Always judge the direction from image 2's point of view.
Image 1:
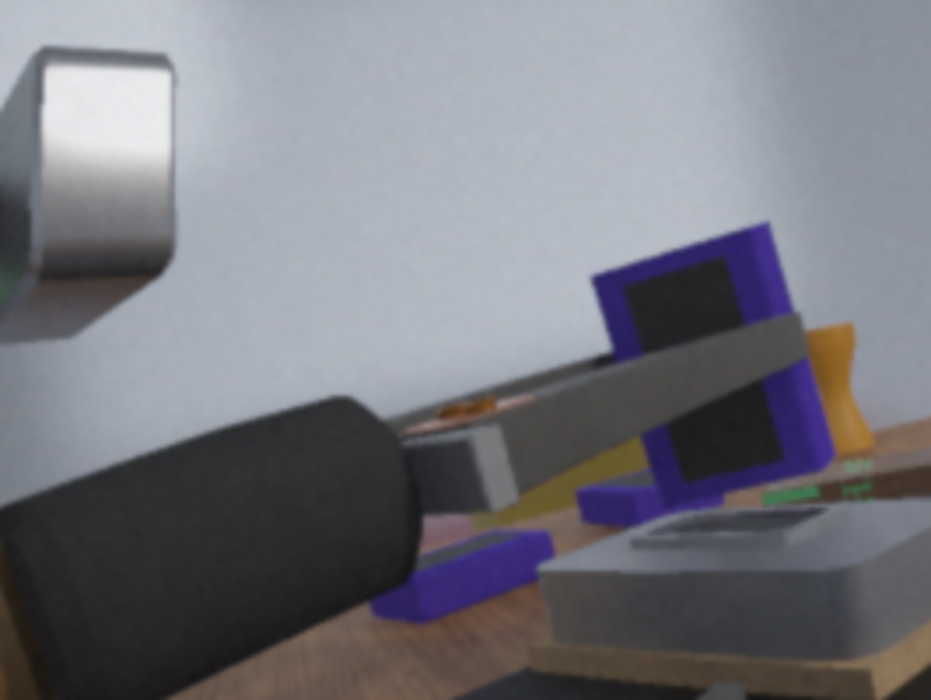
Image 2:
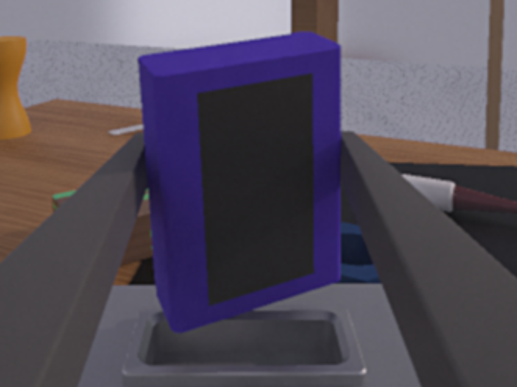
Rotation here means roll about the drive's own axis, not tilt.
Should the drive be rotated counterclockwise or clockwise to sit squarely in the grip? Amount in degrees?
23° clockwise

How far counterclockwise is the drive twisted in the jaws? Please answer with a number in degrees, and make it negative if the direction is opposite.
23
